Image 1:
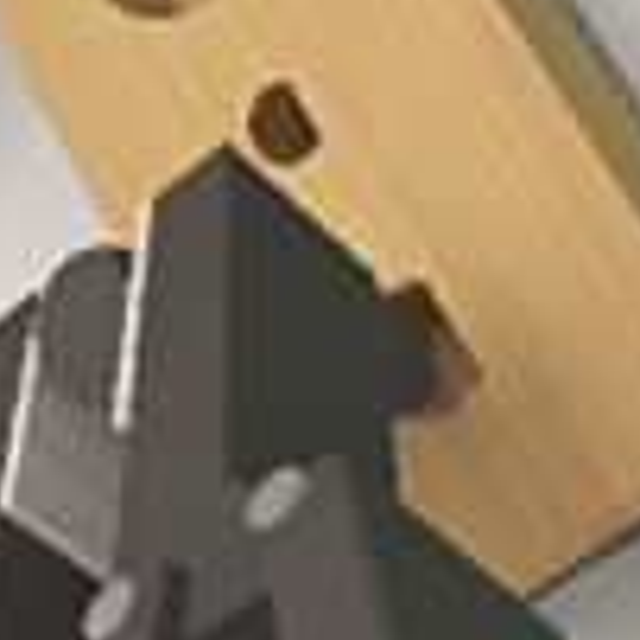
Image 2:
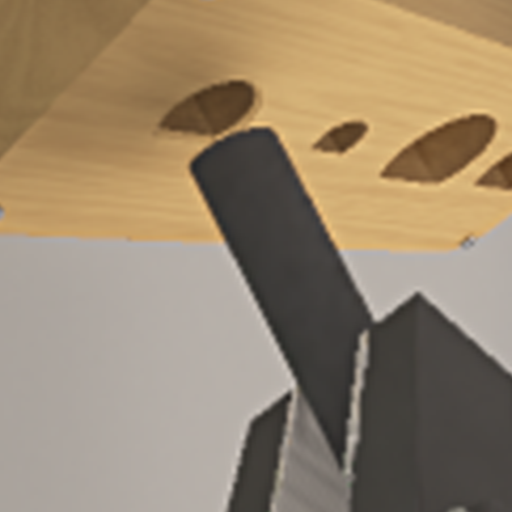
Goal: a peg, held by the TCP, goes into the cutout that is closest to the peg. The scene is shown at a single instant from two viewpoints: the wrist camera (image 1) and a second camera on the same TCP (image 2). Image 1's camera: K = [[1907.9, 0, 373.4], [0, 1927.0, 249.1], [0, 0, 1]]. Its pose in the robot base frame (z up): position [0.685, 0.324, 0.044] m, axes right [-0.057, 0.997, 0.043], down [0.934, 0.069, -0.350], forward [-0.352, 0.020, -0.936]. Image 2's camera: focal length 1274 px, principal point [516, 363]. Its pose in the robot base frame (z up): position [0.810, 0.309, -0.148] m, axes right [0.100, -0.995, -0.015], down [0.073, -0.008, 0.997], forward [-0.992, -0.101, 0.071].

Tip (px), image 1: [389, 357]
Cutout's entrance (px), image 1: [419, 348]
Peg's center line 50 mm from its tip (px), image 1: [156, 333]
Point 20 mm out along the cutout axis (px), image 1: [338, 351]
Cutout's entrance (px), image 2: [210, 118]
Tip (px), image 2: [232, 154]
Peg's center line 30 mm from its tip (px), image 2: [324, 333]
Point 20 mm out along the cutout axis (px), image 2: [272, 229]
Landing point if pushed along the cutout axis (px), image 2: [210, 114]
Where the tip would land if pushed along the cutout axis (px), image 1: [417, 356]
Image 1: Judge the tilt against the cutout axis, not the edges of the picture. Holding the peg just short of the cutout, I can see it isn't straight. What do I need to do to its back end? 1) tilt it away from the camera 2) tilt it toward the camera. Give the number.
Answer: 1
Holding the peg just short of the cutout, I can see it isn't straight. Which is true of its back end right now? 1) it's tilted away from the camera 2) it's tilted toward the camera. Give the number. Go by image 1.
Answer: 2
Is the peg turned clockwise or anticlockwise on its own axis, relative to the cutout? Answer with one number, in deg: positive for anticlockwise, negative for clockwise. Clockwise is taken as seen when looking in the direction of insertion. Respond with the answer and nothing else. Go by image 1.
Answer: -2.2
